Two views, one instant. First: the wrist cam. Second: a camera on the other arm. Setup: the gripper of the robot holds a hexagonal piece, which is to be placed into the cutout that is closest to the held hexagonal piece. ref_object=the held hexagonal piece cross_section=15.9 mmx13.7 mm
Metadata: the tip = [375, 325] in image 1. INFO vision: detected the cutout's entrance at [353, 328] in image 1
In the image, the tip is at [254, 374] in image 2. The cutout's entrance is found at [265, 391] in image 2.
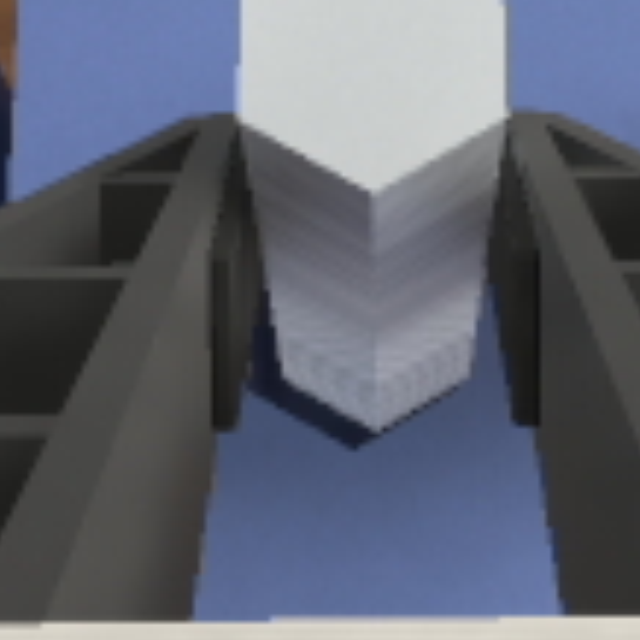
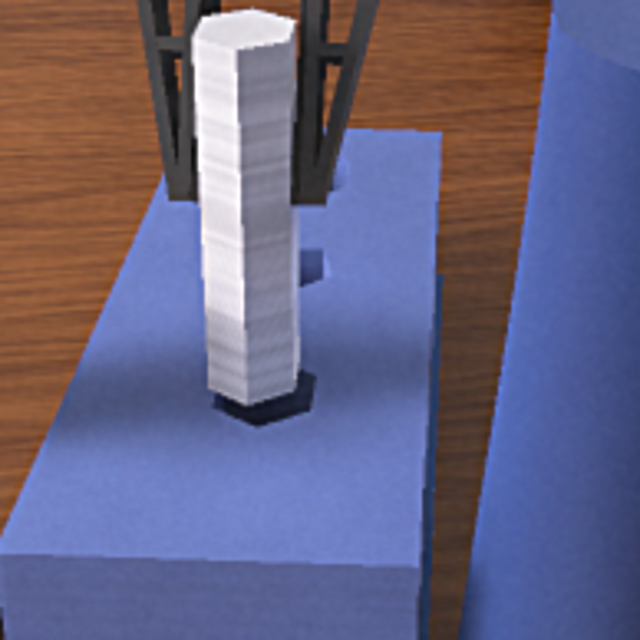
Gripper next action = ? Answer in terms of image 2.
Move the hexagonal piece 1.6 mm right. Then guide it straight in.
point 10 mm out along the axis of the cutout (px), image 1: [351, 296]
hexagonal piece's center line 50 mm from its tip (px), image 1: [373, 114]
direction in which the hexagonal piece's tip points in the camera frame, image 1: [-0.02, 0.39, 0.92]
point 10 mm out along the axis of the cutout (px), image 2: [264, 341]
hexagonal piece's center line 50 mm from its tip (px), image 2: [246, 99]
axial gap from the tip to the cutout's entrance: 3.0 mm
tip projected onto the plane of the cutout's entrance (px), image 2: [255, 389]
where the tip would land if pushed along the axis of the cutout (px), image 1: [375, 334]
